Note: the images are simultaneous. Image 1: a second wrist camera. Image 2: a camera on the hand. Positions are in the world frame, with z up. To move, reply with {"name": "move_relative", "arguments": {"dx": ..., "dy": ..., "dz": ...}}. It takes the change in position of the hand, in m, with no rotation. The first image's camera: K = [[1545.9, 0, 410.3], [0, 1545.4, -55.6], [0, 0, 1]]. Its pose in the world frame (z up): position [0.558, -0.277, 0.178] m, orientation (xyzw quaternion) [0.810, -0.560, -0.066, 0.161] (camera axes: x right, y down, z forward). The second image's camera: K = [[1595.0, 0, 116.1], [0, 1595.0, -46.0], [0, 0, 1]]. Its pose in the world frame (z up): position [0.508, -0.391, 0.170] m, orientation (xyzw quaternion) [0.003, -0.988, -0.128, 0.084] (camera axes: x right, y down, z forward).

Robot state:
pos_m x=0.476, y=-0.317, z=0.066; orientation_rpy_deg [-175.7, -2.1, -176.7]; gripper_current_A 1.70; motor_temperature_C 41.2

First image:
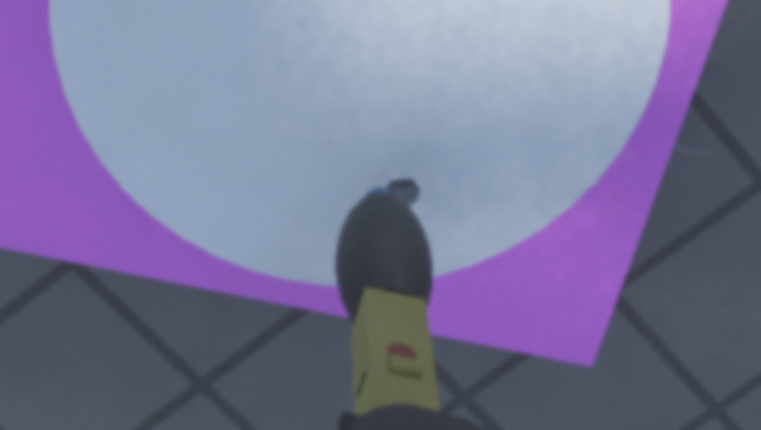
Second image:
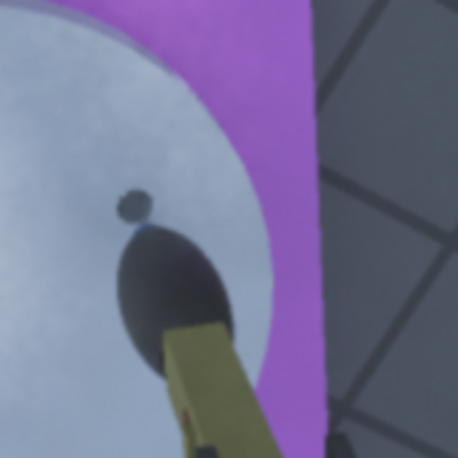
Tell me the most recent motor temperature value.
41.2 C
